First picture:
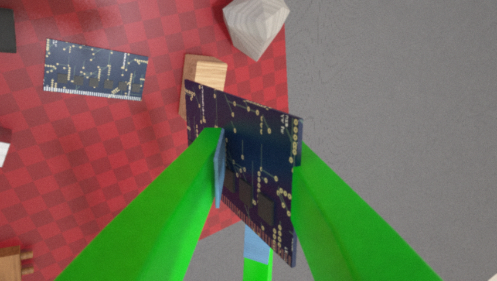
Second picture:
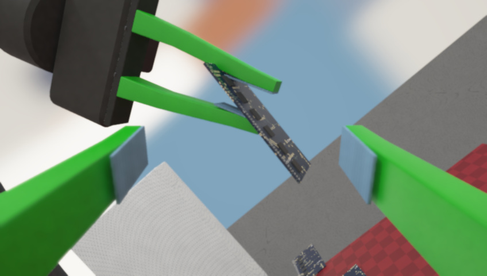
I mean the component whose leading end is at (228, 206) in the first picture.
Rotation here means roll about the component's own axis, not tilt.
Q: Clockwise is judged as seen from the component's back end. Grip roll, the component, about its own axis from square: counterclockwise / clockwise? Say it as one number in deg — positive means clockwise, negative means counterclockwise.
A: -30

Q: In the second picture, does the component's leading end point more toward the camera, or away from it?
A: Toward
